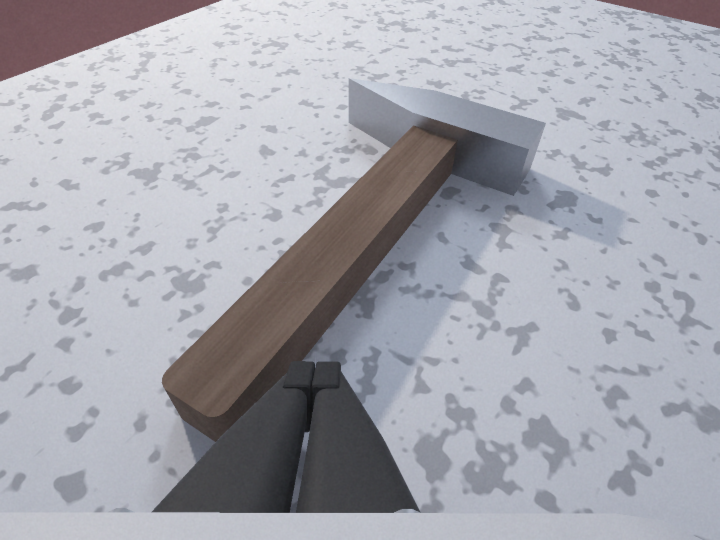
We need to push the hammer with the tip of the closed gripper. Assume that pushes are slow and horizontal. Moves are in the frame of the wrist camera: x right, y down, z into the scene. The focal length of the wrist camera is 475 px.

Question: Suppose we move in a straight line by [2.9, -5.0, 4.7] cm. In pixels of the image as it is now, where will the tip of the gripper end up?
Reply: [402, 223]

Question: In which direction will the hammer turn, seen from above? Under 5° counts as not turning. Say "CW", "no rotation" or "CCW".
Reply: no rotation
